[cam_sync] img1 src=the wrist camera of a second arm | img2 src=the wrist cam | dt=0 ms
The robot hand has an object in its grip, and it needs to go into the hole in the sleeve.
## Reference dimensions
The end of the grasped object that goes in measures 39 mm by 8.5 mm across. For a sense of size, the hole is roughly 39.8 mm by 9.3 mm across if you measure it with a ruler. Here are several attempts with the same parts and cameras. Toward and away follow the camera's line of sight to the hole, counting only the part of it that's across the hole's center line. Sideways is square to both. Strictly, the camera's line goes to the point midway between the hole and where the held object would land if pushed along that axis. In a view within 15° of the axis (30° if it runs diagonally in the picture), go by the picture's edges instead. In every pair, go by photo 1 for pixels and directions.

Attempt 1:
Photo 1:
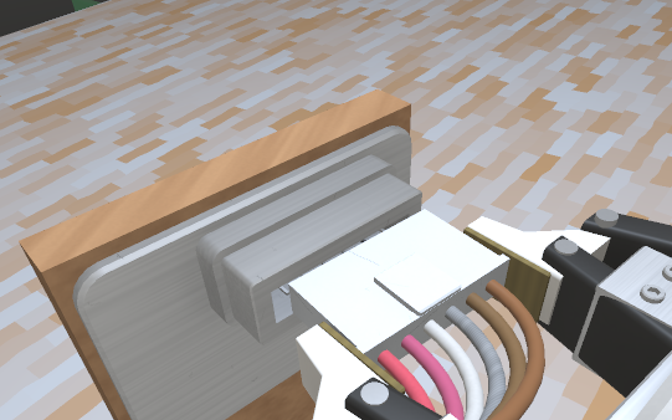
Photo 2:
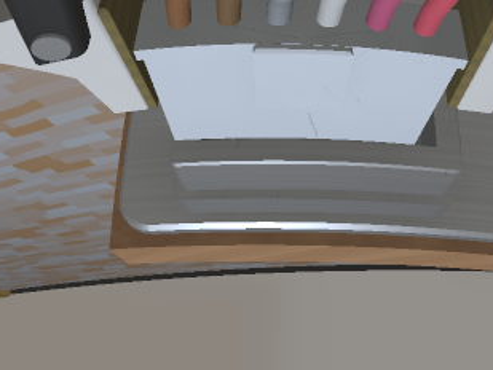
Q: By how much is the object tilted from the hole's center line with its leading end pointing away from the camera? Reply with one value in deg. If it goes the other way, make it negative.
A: 1

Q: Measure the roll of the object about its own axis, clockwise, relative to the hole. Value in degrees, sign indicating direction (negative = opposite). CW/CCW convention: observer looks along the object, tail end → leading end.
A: -1

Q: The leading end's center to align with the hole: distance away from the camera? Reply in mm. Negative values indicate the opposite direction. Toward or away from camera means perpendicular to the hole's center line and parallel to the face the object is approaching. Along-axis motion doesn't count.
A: -1.5

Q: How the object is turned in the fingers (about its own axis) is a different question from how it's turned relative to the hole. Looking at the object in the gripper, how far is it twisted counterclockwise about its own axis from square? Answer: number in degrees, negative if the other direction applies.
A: 0

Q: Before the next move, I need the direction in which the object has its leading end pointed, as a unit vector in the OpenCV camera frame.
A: [-0.61, -0.53, 0.58]

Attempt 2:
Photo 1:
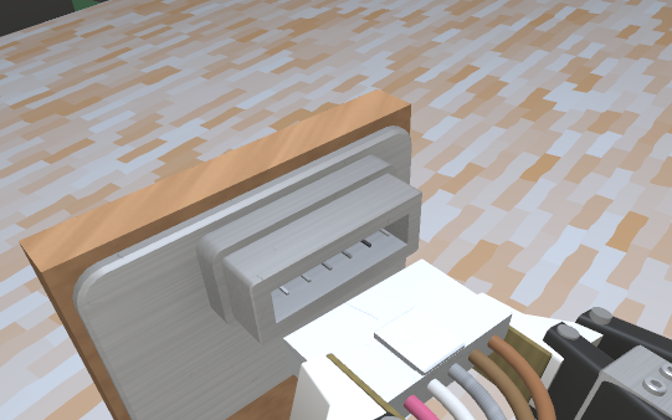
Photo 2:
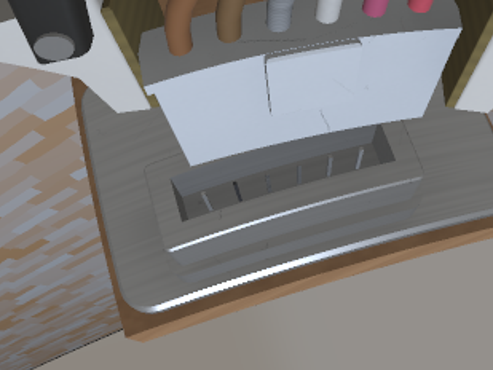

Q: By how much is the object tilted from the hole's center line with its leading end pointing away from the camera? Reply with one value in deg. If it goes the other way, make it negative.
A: 0

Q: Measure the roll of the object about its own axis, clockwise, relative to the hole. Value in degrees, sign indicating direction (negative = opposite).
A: 3

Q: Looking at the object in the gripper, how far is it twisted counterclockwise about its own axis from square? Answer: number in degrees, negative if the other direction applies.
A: 14

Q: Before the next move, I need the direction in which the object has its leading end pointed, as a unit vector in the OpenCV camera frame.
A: [-0.64, -0.51, 0.57]
